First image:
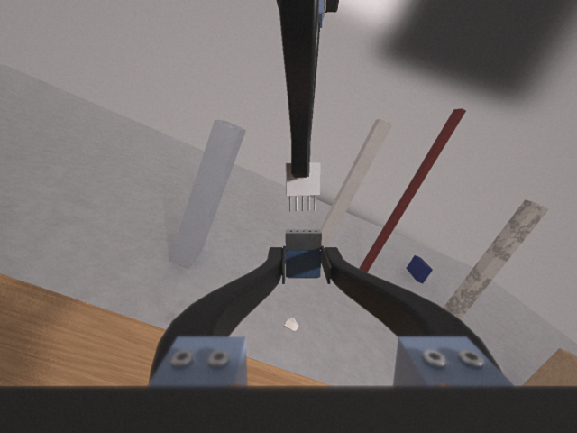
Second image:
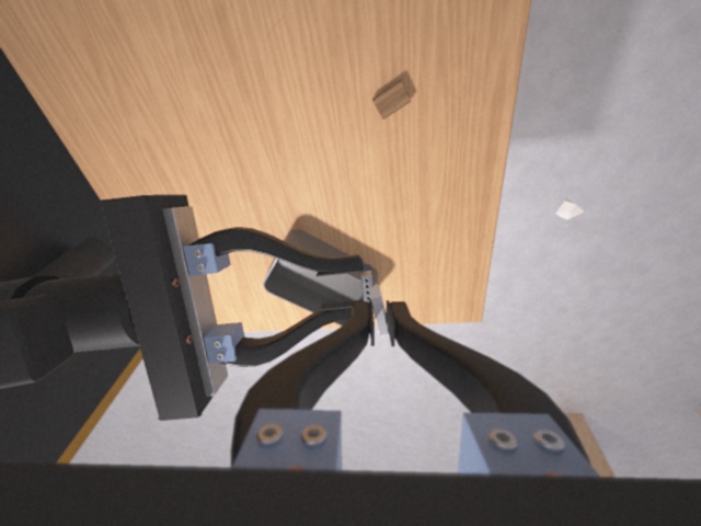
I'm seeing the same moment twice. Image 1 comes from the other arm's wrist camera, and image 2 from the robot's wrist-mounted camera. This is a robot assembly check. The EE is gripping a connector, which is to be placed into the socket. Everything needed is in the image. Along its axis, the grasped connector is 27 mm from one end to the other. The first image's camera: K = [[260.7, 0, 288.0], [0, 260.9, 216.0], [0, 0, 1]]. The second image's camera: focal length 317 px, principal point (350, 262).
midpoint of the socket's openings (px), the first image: (303, 231)
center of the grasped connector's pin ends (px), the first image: (302, 210)
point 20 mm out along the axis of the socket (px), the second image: (368, 305)

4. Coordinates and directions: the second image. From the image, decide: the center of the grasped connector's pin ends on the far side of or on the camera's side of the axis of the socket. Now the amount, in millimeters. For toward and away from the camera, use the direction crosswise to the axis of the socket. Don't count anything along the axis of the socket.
camera's side, 0.2 mm

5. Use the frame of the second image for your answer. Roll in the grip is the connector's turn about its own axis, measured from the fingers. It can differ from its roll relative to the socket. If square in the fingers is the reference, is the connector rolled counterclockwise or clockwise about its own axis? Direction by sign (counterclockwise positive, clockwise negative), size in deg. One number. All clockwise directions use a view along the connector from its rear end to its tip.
13
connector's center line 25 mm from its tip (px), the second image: (379, 315)
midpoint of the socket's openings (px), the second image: (368, 292)

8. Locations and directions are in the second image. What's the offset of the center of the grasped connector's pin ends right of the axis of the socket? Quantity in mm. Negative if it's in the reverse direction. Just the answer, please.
5.6

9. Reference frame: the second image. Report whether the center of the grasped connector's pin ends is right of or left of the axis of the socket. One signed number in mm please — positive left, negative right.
-5.6
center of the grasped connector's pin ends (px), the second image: (378, 297)
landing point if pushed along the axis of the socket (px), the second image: (377, 291)
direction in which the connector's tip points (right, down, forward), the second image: [0.07, -0.21, 0.97]
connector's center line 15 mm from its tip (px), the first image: (302, 184)
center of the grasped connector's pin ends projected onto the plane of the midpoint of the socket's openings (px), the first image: (302, 228)

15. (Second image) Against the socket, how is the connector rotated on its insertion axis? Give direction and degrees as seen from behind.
Anticlockwise 7°

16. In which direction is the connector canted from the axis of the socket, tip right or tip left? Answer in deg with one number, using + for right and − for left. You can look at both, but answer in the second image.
2

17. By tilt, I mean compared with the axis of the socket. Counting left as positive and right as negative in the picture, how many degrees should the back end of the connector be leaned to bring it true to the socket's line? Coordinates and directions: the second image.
-2°
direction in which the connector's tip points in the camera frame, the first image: [0.01, 0.96, 0.28]
